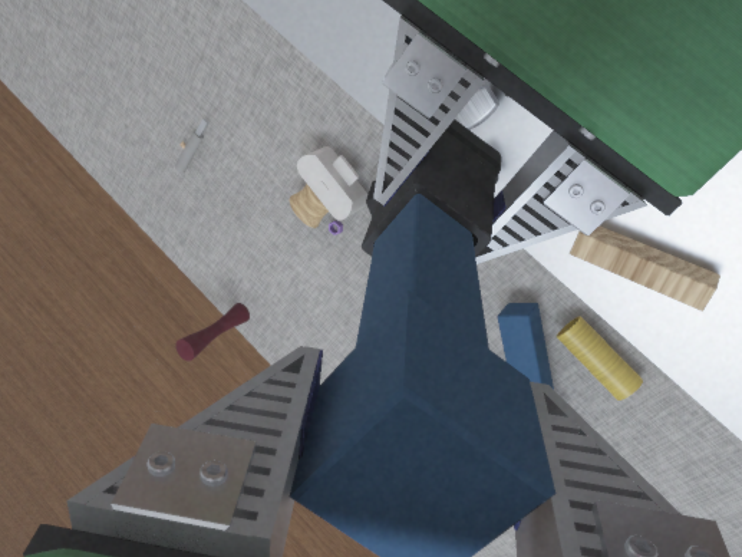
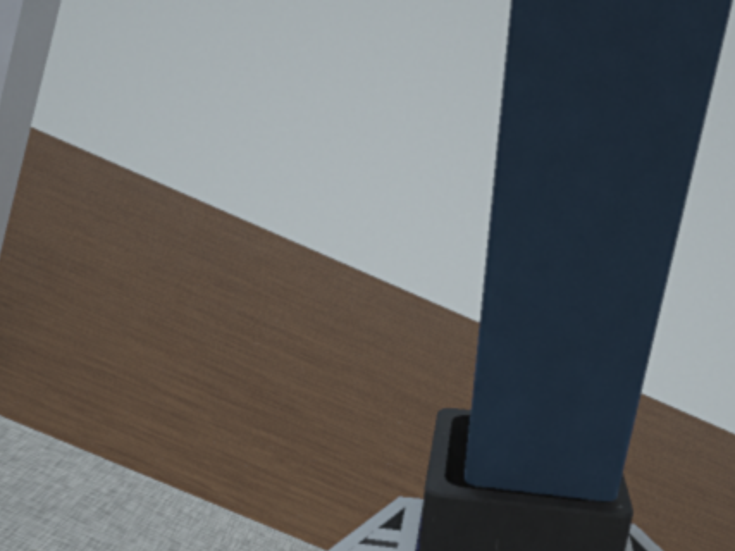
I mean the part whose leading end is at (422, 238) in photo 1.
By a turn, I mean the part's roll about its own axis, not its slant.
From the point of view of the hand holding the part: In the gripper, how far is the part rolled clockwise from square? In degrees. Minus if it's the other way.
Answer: 31
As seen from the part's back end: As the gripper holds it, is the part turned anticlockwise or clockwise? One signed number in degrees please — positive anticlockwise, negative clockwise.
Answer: -31
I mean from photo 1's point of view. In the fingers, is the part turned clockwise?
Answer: Yes
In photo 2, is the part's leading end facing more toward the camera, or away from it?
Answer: Away
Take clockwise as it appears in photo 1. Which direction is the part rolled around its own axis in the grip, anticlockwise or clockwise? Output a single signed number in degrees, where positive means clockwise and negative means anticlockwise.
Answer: 31
